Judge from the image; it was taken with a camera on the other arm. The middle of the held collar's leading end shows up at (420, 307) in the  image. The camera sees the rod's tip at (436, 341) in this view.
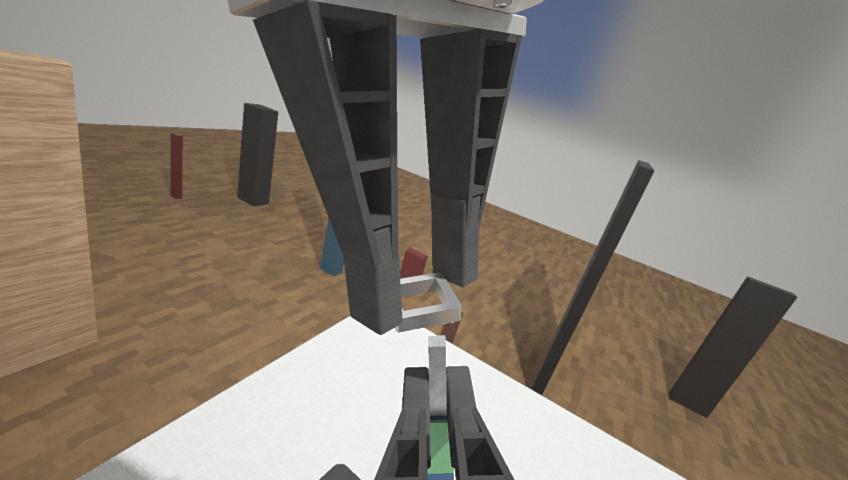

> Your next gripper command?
Swing the held collar's rear end 6° further from the camera, pivoting on its leading end. Turn it 15° clockwise, as seen from its rear end. Shift the held collar 5.5 mm to the right. Then guide it straight on.

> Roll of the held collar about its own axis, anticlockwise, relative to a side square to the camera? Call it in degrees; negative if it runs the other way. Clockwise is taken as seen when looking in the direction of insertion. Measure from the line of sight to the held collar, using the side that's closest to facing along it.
14

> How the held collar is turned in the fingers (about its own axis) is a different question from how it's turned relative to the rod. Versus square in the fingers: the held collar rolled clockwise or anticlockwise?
clockwise
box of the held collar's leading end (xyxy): [384, 284, 461, 334]
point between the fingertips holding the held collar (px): (419, 296)
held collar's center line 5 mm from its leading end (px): (420, 295)
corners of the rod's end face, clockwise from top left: (427, 335), (445, 335), (446, 346), (428, 346)
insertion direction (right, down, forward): [0.02, 0.93, 0.36]
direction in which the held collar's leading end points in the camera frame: [0.02, 0.89, 0.45]
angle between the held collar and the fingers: 5°
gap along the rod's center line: 15.4 mm
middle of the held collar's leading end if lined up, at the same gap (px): (436, 305)
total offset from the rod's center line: 5.6 mm
